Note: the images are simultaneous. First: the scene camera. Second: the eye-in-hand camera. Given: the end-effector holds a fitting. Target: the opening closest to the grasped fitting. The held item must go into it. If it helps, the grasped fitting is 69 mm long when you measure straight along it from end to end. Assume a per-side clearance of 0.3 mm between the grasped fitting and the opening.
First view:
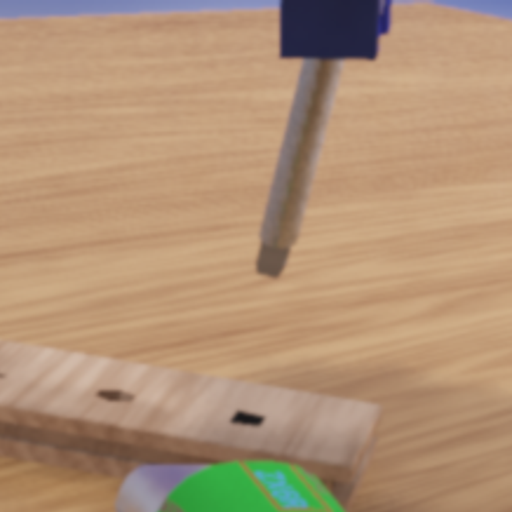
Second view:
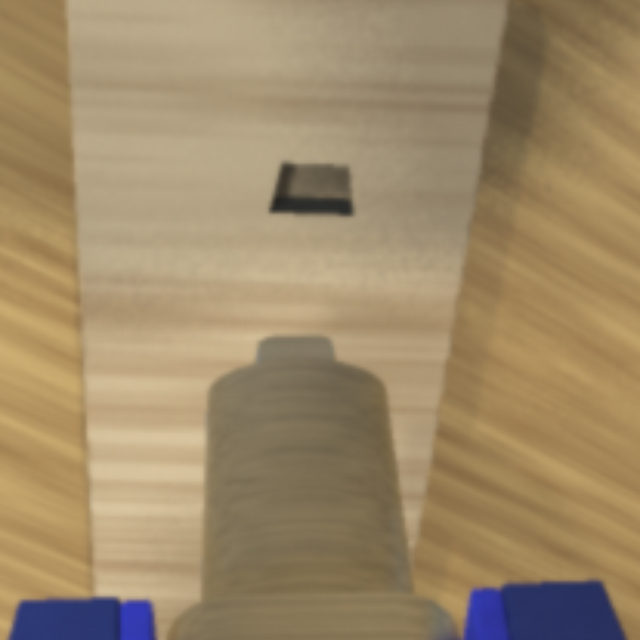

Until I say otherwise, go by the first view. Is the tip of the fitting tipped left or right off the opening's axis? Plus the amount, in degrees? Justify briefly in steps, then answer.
Tip at [269, 273]
30 mm back along its center line: [313, 100]
If it were straight, that would be at [293, 96]
The difference has a component of 20.7 px right
At about 6.08 px/mm, that's 20.7 / 6.08 = 3.4 mm
Its tail end leans asin(3.4 / 30) = 7° that way, so its tip points left
Answer: left, 7 degrees
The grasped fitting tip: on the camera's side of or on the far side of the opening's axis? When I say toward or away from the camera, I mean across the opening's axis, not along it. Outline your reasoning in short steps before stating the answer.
The first view: tip at [269, 273], opening at [248, 419]
The second view: tip at [294, 354], opening at [313, 189]
Let g be the gap along the axis, d the offset away from the first view's camera, and s the offset to the right in the first view
s ≈ 0.2 mm
In the first view it looks 25.0 mm out along the axis: 0.95 g + 0.3 d = 25.0
In the second view it looks -2.4 mm across the axis (right is positive): -1.0 d - 0.02 s = -2.4
Solving: g = 25.6 mm, d = 2.4 mm
Answer: far side
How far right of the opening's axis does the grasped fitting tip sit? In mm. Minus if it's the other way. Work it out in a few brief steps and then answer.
Tip at [269, 273], opening at [248, 419]
Gap along the axis ≈ 25.4 mm
Pushed straight in, it lands at [249, 415]
Its miss has a component of 1.2 px right
Scale that way ≈ 5.76 px/mm
Offset = 1.2 / 5.76 = 0.2 mm
Answer: 0.2
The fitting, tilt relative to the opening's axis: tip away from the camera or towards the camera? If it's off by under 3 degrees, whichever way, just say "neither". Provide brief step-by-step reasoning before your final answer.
If it were straight, the fitting would be seen about 76° from end-on
It's seen about 76° from end-on
Its tail end leans 76 - 76 = 0°
Answer: neither
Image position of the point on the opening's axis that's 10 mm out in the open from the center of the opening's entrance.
[255, 363]
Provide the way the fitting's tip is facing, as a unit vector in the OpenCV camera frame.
[-0.21, 0.90, 0.38]
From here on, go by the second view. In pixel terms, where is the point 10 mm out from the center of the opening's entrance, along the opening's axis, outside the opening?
[317, 249]
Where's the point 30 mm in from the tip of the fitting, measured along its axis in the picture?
[307, 582]
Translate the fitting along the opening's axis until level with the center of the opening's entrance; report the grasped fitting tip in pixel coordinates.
[287, 190]
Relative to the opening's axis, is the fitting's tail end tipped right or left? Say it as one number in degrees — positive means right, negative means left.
0
